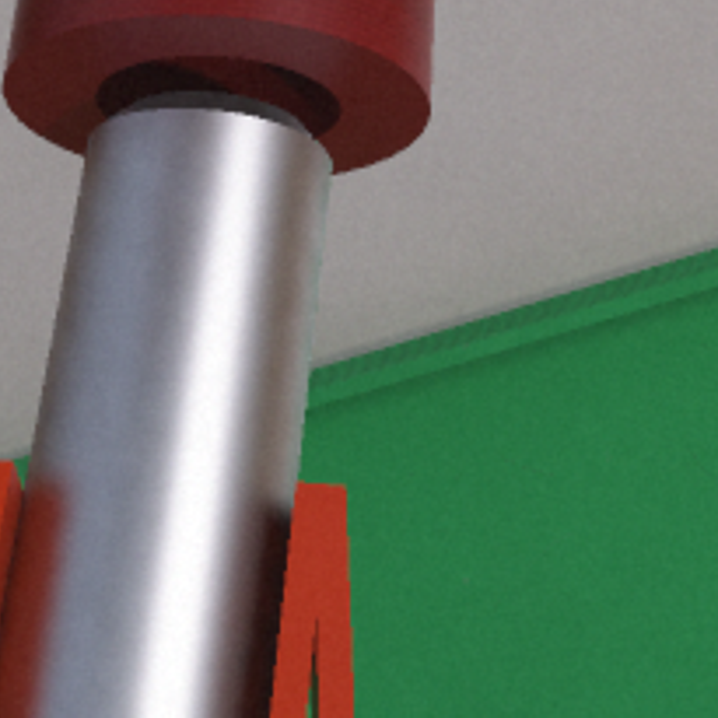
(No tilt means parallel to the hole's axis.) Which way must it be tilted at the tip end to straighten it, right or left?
left
